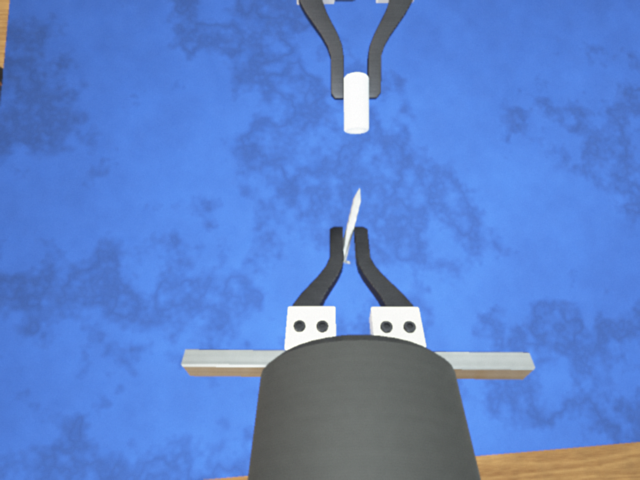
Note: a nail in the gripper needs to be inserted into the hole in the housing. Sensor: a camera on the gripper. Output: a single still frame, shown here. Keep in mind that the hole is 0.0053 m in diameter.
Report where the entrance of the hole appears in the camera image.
(356, 130)
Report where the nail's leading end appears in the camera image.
(359, 188)
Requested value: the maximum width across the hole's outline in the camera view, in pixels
12 px
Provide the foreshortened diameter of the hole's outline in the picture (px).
3 px
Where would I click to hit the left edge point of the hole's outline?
(350, 130)
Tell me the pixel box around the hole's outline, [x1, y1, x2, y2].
[350, 128, 362, 132]
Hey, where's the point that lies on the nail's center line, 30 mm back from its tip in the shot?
(344, 252)
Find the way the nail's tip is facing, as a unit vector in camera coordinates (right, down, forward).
[0.24, -0.96, 0.12]
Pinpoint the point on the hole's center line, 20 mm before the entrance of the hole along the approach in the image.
(356, 174)
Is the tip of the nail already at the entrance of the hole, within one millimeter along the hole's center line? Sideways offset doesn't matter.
no
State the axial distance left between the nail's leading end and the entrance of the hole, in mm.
26.5 mm
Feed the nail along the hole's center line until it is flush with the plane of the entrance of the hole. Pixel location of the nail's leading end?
(359, 130)
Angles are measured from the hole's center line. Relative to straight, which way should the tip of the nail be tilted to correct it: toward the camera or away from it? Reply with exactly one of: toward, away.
toward
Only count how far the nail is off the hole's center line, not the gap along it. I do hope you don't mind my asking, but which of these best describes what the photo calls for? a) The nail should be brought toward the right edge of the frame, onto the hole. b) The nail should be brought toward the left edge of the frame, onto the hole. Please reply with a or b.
b
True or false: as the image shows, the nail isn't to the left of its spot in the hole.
True
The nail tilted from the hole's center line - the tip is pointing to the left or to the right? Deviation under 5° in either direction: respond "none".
right
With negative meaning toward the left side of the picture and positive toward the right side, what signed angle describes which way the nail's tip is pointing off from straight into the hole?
+14°
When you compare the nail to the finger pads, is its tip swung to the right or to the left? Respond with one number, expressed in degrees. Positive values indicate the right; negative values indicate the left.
14
